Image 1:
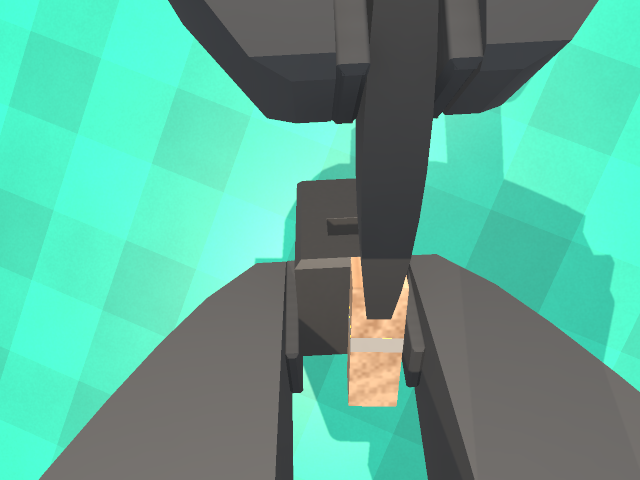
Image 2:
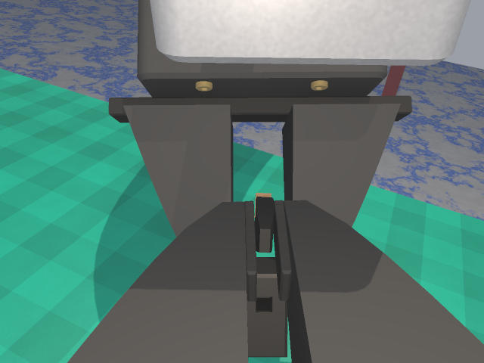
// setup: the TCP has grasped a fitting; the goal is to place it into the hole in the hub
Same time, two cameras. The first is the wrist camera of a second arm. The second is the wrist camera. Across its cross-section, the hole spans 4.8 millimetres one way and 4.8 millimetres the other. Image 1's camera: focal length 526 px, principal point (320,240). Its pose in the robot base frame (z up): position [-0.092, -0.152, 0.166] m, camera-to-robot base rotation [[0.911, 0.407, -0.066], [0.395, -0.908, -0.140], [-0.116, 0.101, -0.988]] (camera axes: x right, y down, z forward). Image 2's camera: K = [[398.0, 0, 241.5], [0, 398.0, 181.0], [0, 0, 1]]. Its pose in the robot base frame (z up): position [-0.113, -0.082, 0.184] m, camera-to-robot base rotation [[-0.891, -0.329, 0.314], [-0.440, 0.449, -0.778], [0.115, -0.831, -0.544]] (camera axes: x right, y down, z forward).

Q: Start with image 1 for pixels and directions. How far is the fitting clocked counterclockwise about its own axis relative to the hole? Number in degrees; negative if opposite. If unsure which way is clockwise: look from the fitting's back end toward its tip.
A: -2
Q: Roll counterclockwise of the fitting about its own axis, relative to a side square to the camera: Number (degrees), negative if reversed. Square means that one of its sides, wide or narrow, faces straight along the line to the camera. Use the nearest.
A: 7
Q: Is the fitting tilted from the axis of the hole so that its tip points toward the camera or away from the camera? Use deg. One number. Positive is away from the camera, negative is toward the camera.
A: 0
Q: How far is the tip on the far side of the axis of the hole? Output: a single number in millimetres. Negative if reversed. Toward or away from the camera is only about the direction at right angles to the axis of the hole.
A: -31
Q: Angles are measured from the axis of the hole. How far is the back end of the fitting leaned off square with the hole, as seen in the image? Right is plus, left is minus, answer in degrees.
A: 2°
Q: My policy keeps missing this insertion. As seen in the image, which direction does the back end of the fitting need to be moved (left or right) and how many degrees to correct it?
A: Left, 2 degrees
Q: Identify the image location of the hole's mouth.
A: (344,226)
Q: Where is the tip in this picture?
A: (370,389)
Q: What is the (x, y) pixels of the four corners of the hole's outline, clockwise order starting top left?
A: (326,218), (359,217), (362,233), (328,235)
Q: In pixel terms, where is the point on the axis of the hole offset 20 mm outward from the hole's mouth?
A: (341,85)
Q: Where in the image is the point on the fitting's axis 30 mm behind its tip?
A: (393,48)
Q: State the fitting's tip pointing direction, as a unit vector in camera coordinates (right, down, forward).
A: [0.00, 0.86, 0.51]
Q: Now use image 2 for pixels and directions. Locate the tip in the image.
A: (263,200)
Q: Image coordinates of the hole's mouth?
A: (264,304)
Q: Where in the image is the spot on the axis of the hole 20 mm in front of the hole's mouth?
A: (268,341)
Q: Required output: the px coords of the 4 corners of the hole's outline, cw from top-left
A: (255,296), (272,296), (272,312), (255,312)
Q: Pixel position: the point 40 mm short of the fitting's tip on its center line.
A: (264,240)
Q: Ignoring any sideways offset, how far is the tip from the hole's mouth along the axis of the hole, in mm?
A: 0 mm
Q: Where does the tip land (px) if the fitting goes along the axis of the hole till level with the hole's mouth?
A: (262,200)
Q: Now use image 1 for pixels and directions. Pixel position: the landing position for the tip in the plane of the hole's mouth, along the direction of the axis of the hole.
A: (370,392)
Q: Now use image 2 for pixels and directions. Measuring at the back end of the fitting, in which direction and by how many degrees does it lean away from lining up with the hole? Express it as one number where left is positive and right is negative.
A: +2°
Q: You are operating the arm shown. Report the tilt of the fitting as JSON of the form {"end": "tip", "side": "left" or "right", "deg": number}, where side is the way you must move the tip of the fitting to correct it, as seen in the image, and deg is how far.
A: {"end": "tip", "side": "left", "deg": 2}
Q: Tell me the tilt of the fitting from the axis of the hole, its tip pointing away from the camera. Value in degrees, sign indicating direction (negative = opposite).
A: 0
